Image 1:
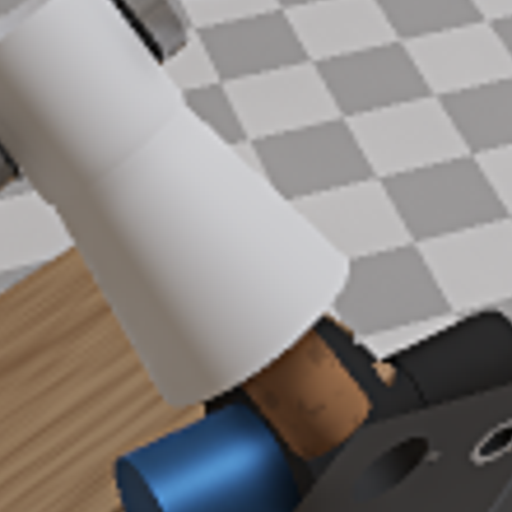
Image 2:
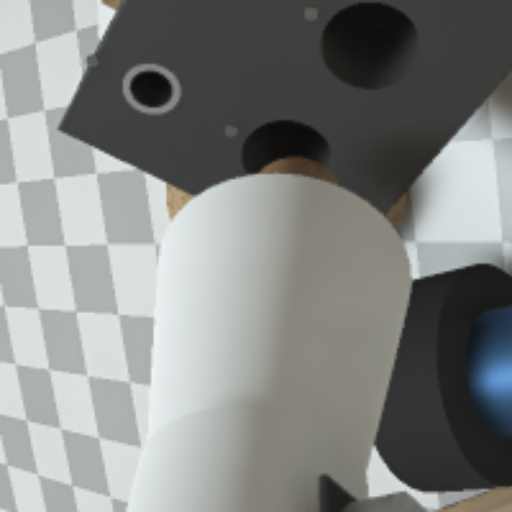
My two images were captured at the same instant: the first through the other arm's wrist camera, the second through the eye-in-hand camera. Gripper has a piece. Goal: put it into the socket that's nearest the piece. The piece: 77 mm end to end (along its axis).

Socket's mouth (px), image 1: (389, 469)
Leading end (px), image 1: (334, 429)
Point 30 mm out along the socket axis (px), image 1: (268, 318)
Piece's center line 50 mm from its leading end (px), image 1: (129, 168)
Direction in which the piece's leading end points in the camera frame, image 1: [0.57, 0.78, 0.26]
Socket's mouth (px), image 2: (286, 158)
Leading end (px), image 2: (297, 193)
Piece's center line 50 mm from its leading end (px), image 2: (256, 457)
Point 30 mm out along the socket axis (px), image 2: (270, 287)
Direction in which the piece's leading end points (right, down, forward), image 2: [0.12, -0.67, 0.73]
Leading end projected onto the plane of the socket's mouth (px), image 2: (301, 153)
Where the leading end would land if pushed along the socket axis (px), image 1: (376, 480)
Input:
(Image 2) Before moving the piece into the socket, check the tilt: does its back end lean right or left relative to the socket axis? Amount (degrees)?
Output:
Left, 1°
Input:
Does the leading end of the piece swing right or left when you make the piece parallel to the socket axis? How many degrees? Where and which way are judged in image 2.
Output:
Left, 1°
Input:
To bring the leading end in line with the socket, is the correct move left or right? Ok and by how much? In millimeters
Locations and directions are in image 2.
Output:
Left, 2.2 mm
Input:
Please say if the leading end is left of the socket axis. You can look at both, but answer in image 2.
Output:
No
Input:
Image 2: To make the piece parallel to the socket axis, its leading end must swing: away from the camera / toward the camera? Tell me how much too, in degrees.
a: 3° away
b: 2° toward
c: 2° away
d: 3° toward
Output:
b
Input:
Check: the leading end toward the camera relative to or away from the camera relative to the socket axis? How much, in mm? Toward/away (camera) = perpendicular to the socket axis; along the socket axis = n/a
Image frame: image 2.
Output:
Toward, 1.4 mm
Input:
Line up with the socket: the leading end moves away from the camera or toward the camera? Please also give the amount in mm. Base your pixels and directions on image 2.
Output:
Away, 1.4 mm
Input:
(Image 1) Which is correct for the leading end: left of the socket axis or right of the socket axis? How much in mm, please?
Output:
Left, 2.6 mm
